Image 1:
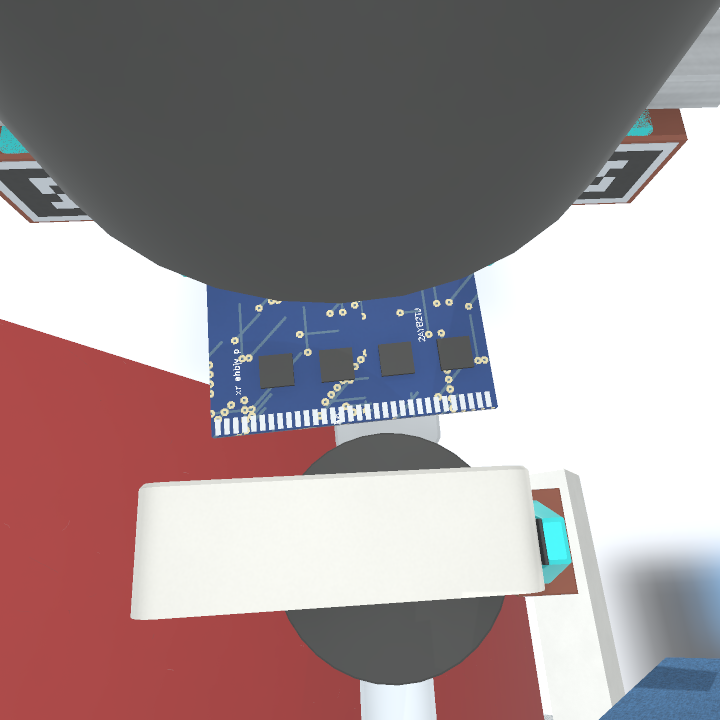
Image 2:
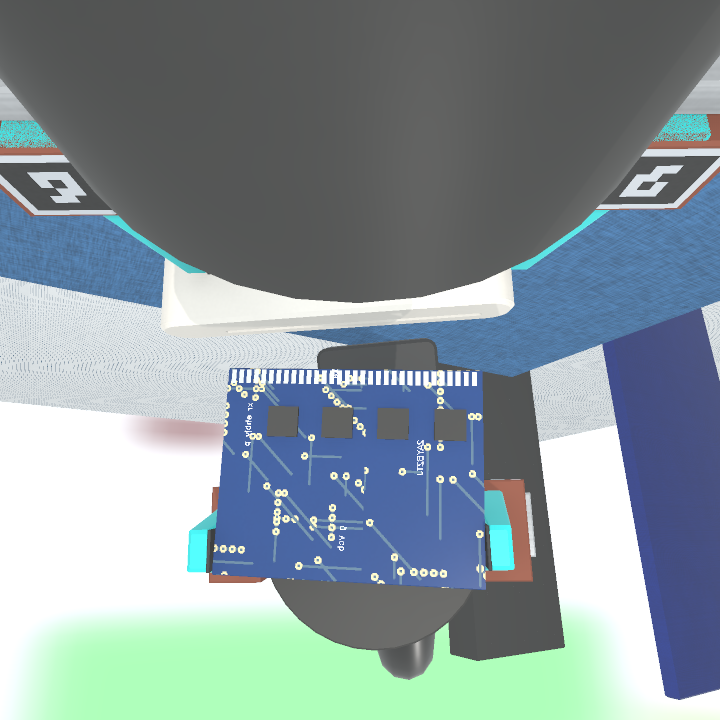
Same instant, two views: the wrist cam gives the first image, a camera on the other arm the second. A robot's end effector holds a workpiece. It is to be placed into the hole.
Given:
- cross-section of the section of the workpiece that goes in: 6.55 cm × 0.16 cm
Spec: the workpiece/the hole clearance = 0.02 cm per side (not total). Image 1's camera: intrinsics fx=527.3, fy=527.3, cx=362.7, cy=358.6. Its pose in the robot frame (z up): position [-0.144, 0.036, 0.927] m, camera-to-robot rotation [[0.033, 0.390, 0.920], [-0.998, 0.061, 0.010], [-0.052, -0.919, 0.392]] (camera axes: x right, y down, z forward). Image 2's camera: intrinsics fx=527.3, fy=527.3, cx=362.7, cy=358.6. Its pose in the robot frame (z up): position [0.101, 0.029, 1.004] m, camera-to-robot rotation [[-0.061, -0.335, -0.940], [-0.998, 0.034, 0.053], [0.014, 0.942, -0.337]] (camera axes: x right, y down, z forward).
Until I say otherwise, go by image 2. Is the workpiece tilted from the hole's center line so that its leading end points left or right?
Right
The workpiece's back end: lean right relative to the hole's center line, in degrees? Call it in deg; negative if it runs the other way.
-3.2
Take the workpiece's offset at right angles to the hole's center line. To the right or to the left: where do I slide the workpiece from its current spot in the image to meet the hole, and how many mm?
To the left, 0.6 mm
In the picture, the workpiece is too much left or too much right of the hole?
Too much right
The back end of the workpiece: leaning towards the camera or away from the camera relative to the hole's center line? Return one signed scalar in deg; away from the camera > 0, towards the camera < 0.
+1.1
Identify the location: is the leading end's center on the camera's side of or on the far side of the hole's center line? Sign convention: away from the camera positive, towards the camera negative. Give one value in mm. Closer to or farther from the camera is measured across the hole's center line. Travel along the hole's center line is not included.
+4.6
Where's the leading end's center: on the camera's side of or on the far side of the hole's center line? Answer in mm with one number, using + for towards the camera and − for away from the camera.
-4.6
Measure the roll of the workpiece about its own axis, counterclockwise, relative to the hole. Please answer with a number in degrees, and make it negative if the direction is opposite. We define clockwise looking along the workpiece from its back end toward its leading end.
-2.7
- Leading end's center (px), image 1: (356, 423)
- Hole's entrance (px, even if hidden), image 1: (358, 473)
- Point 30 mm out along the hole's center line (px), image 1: (352, 350)
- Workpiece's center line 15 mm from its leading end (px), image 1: (350, 360)
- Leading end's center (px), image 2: (352, 369)
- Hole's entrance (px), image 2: (349, 323)
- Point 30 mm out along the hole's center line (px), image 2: (351, 442)
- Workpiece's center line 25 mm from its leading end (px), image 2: (349, 468)
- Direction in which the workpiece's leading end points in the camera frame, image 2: [0.03, -0.98, 0.21]
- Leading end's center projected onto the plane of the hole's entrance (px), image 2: (351, 328)
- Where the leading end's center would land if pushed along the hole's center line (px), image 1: (359, 472)
